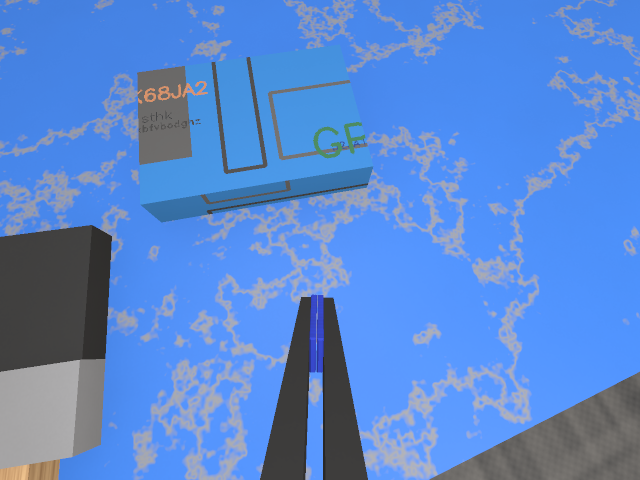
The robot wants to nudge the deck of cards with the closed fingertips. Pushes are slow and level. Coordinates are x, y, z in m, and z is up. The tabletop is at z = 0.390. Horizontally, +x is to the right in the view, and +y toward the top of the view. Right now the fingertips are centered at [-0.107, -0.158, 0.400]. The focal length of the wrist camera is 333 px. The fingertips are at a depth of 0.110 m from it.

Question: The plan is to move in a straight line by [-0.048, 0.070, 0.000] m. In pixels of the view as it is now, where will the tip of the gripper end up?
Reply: [197, 131]

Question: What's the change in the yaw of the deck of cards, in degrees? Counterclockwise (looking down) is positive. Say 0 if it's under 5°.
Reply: -37

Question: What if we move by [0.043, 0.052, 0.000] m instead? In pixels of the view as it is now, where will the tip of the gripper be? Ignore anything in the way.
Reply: [430, 173]

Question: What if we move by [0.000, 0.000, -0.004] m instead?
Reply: [317, 311]
